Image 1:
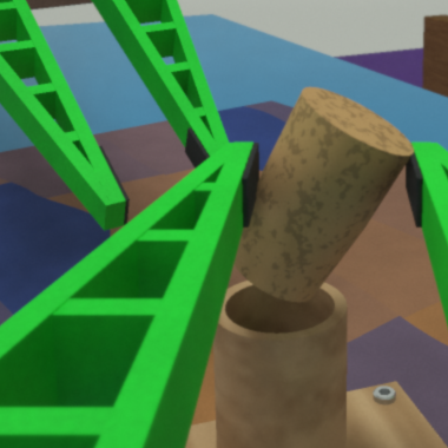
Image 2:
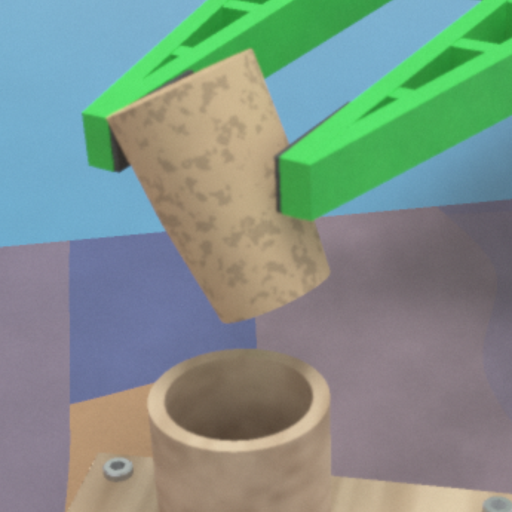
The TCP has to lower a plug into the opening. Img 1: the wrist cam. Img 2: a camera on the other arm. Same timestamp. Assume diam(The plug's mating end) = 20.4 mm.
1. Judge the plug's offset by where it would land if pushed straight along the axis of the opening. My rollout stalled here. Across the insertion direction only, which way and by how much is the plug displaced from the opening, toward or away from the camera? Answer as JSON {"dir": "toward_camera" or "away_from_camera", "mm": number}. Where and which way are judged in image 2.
{"dir": "away_from_camera", "mm": 7.8}
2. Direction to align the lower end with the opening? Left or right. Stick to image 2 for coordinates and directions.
Left
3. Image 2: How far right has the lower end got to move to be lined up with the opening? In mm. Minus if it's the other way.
-5.8
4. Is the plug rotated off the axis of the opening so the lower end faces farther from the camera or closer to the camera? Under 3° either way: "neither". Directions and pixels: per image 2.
Closer
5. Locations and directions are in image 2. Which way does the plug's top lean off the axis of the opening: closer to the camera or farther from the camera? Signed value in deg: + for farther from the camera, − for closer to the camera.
18
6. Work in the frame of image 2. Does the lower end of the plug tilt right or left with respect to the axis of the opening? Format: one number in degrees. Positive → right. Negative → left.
22
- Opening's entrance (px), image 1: [280, 305]
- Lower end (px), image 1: [273, 270]
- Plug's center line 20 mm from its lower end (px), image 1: [325, 177]
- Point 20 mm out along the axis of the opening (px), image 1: [278, 206]
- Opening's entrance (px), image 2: [238, 397]
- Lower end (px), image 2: [275, 295]
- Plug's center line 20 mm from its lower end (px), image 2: [215, 163]
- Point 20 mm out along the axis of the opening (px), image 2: [231, 271]
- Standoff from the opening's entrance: 11.7 mm
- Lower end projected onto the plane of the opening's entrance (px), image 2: [277, 365]
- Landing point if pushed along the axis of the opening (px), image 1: [274, 331]
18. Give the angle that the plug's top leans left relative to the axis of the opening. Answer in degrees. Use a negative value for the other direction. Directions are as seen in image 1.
-28
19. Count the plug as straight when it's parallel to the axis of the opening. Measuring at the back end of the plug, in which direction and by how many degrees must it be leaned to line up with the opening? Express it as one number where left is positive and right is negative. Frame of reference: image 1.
+28°
